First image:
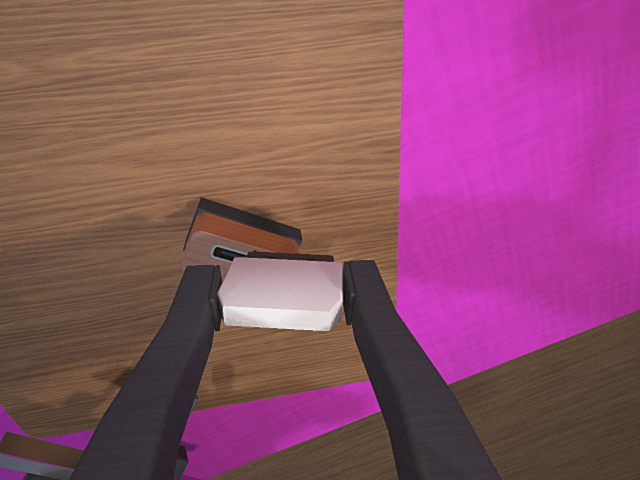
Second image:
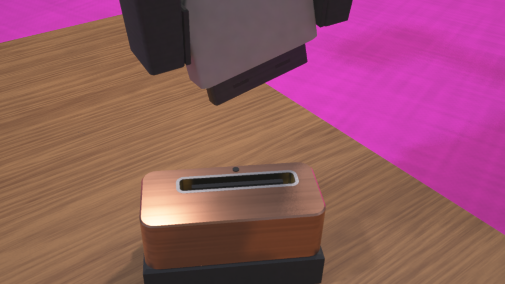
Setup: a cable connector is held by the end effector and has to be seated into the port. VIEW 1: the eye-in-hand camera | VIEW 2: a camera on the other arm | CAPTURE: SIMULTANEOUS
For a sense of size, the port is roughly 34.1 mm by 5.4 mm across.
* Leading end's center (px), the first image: [290, 258]
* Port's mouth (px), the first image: [250, 261]
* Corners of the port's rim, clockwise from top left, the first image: [215, 246], [287, 266], [283, 275], [211, 255]
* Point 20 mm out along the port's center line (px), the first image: [250, 290]
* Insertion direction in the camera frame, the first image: [-0.14, -0.52, 0.85]
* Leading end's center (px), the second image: [259, 80]
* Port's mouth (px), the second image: [237, 181]
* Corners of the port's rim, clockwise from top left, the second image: [179, 179], [292, 172], [296, 183], [179, 191]
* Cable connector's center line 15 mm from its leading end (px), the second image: [250, 36]
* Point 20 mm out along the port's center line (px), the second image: [238, 124]
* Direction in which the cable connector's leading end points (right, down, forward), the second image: [0.18, 0.78, 0.59]
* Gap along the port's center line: 21.5 mm
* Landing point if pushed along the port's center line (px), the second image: [257, 138]
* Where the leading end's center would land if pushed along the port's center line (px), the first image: [287, 229]
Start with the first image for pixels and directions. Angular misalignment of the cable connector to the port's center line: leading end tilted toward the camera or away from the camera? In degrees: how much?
4.8° away
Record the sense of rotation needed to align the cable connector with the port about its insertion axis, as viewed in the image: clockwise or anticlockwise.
clockwise
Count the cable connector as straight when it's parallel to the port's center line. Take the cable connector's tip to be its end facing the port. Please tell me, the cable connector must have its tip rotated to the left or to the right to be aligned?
To the left.
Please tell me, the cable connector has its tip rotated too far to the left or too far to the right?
Too far to the right.
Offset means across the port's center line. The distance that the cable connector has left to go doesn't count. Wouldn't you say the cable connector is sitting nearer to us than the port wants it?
Yes
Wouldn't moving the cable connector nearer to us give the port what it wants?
No
